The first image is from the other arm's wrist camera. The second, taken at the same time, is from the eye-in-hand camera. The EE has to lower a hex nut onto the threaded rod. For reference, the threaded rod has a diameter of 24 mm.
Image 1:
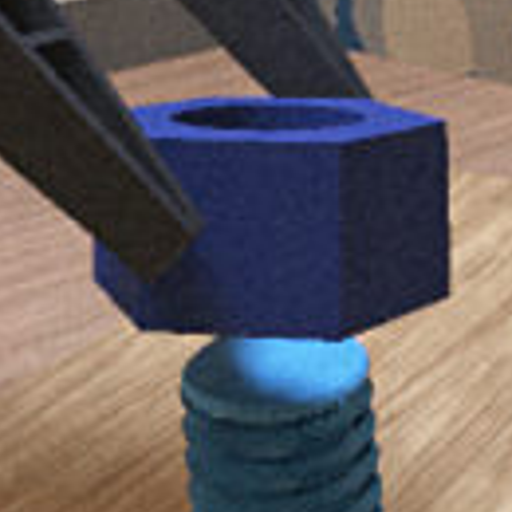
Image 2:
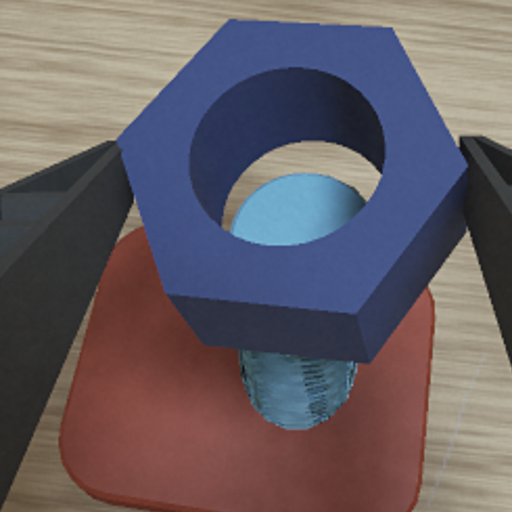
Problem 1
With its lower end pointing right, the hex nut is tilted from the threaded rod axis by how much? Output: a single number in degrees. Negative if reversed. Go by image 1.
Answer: -5

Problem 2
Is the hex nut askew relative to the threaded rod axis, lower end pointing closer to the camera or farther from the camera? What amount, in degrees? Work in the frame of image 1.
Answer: 7 deg closer
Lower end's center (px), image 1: [267, 290]
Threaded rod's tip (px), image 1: [274, 361]
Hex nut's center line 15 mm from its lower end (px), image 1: [267, 161]
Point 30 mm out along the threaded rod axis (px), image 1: [252, 113]
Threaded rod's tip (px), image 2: [305, 241]
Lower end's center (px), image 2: [307, 218]
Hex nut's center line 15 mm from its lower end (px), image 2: [292, 171]
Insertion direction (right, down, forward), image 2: [-0.03, 0.53, 0.85]
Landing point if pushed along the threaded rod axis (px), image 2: [306, 241]
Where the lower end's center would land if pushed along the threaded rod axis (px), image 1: [274, 361]
